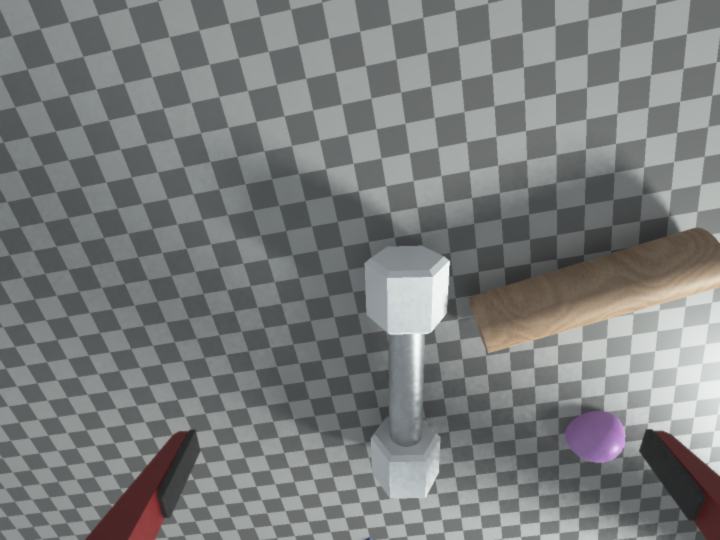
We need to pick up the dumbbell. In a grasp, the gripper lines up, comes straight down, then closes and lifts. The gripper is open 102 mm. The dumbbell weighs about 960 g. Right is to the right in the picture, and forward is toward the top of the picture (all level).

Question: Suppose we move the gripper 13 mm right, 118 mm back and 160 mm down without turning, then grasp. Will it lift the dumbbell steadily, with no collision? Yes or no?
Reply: No

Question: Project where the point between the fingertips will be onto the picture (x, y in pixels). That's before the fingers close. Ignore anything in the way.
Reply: (403, 390)

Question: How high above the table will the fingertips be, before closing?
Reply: 33 mm

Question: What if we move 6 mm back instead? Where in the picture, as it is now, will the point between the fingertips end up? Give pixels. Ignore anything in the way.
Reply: (415, 460)

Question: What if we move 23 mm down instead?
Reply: (408, 376)

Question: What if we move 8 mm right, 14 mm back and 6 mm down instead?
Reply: (445, 464)

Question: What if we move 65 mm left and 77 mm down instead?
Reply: (233, 287)

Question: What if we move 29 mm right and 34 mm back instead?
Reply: (520, 539)

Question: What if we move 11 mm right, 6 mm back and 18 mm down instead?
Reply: (450, 408)
